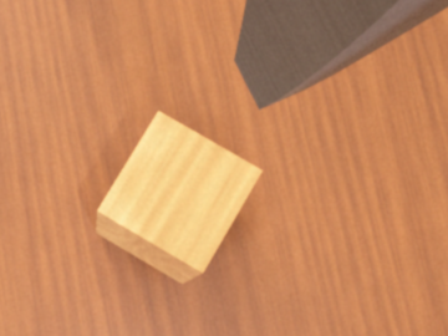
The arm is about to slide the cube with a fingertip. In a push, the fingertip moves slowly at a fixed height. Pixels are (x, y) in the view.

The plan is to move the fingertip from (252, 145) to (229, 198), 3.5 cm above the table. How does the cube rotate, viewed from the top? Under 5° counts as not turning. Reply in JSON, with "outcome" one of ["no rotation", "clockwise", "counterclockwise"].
{"outcome": "clockwise"}
